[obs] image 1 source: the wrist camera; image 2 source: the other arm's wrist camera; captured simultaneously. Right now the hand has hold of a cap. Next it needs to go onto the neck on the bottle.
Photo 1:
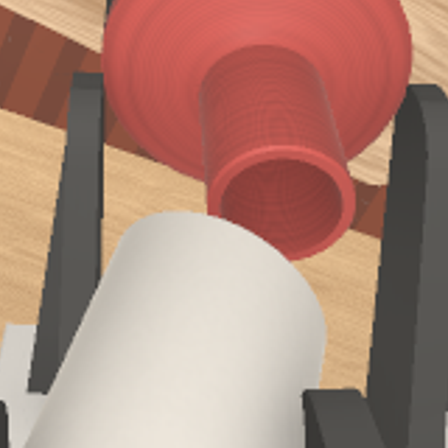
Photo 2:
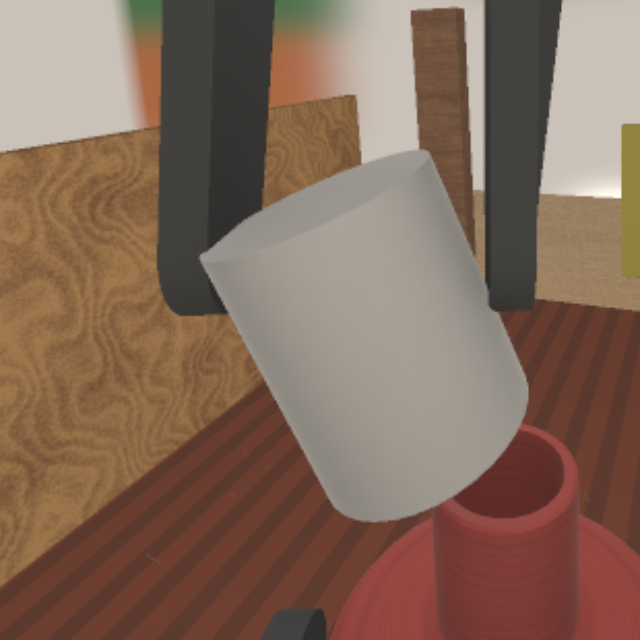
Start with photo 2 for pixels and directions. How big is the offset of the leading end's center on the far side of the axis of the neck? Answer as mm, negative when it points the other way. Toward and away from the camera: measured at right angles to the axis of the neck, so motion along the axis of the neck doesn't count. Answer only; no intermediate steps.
-3.3

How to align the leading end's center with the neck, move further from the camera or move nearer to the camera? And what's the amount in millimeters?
3.3 mm further

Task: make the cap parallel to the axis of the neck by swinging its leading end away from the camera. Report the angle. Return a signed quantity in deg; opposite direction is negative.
-1

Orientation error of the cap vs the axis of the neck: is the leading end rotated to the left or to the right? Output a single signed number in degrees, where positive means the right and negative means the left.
20

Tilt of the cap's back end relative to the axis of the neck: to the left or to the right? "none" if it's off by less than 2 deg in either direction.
left
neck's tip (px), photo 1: (281, 207)
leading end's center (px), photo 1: (215, 298)
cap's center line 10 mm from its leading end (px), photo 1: (189, 383)
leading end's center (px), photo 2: (428, 425)
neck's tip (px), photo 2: (504, 468)
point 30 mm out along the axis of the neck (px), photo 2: (498, 247)
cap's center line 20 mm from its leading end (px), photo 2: (359, 281)
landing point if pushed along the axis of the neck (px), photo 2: (432, 494)
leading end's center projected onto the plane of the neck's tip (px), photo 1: (210, 229)

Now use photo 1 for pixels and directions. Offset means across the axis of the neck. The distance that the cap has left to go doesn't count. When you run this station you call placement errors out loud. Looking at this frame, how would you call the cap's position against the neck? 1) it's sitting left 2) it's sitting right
1

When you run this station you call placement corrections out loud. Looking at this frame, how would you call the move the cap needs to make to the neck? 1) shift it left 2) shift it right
2
